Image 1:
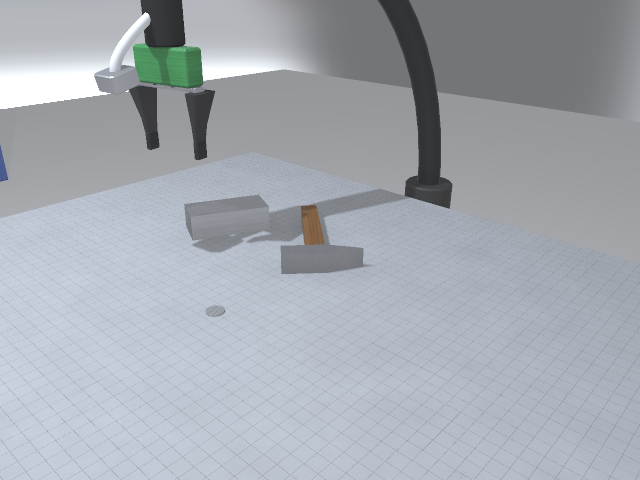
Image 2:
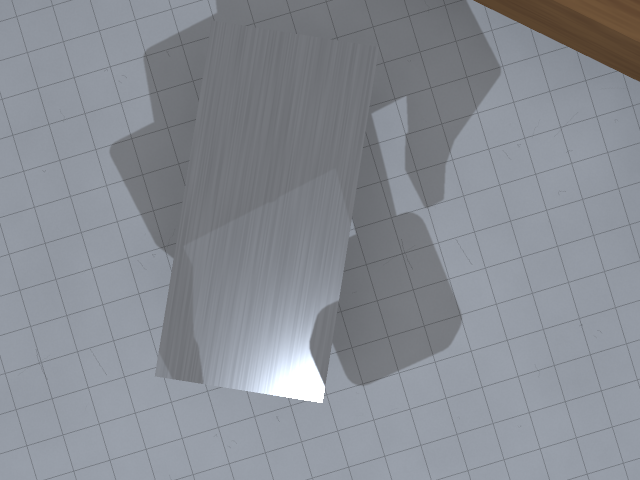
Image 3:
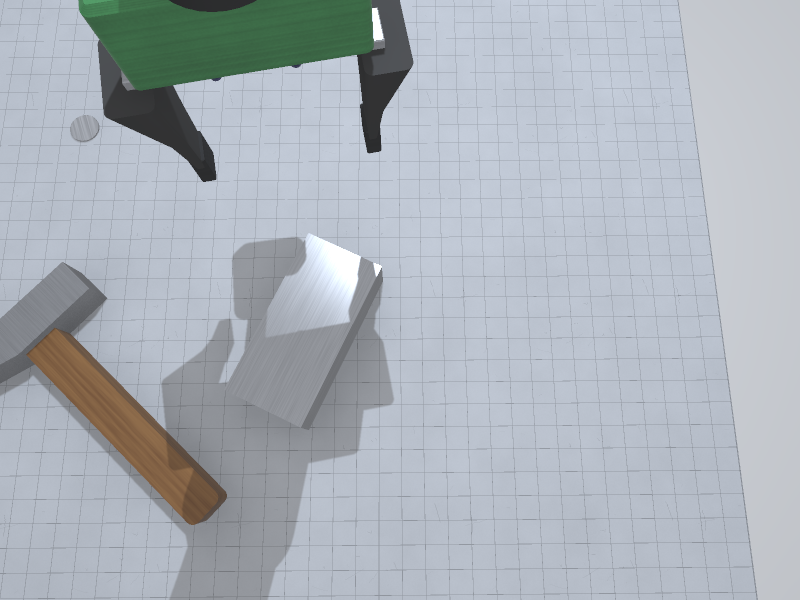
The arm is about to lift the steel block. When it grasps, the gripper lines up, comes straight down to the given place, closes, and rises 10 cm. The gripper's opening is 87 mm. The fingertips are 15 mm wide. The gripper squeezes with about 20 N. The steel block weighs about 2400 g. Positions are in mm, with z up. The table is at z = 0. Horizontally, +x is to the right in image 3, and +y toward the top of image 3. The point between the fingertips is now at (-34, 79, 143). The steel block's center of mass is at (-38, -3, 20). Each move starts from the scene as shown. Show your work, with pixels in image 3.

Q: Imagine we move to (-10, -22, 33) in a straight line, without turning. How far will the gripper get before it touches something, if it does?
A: Path of the gripper's tip: (290, 152) to (343, 356)
Height above the table: 143 mm to 33 mm
After 142 mm, a finger hits the steel block at (275, 346).
Answer: About 142 mm

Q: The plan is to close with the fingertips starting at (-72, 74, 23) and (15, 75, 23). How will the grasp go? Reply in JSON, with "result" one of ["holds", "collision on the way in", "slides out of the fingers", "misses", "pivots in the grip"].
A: Open fingertips: (266, 232) and (381, 231)
Their height above the table: 23 mm
Way in: clear.
The fingers overlap it by 16 mm from their tips.
They meet a corner or a slope.
That's too steep for friction to hold.
Answer: {"result": "slides out of the fingers"}

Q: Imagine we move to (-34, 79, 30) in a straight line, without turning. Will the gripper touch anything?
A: Path of the gripper's tip: (290, 152) to (315, 223)
Height above the table: 143 mm to 30 mm
Nothing is in the way.
Answer: No.
